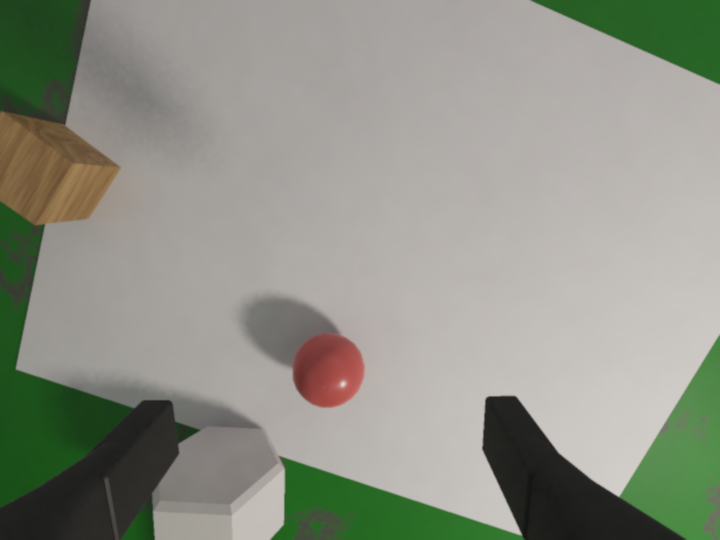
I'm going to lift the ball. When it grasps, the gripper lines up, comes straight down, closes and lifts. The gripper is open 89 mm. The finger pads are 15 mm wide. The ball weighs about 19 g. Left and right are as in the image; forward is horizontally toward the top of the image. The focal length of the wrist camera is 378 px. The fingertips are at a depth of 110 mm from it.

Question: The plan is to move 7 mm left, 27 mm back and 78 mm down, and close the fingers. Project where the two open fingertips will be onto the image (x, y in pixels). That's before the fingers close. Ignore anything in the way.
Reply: (242, 379) and (417, 377)

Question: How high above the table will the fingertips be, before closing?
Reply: 33 mm

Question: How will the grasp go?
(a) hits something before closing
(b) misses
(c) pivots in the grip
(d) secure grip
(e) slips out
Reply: e

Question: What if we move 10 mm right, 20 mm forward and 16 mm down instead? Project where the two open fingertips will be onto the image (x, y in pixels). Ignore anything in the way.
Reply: (225, 342) and (502, 338)

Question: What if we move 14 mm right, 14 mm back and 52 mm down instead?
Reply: (269, 382) and (474, 380)

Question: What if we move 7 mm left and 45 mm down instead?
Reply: (212, 359) and (430, 356)

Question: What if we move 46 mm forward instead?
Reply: (159, 275) and (494, 270)

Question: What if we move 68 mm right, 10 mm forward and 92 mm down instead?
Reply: (388, 302) and (559, 299)

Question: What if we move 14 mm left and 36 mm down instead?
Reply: (185, 369) and (417, 366)

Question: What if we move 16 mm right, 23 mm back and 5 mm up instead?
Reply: (230, 508) and (536, 504)
